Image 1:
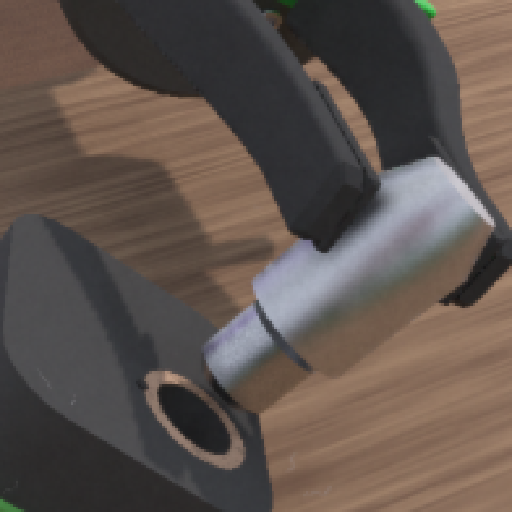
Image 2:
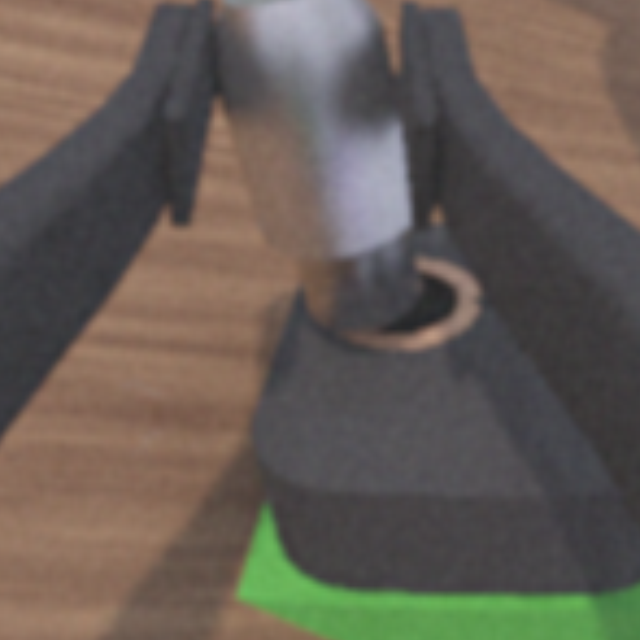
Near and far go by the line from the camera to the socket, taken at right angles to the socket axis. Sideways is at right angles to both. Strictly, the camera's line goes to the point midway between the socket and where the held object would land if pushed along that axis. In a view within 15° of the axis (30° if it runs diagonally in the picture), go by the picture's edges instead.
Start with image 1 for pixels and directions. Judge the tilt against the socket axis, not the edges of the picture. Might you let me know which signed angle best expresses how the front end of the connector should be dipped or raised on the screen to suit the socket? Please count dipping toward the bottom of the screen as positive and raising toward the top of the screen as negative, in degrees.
+6°
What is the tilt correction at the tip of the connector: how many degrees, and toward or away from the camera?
4° away from the camera
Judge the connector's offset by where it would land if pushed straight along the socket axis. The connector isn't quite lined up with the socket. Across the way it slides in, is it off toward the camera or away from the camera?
away
